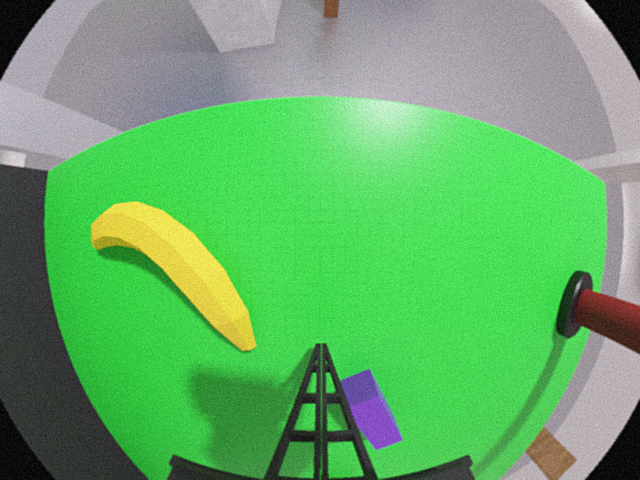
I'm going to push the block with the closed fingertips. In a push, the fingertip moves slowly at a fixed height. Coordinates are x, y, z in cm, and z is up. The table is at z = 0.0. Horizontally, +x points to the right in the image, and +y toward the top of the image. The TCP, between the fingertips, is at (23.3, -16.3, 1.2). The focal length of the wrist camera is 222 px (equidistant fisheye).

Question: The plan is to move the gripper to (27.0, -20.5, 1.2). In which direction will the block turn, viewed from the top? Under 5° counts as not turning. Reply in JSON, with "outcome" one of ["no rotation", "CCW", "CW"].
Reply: {"outcome": "CW"}
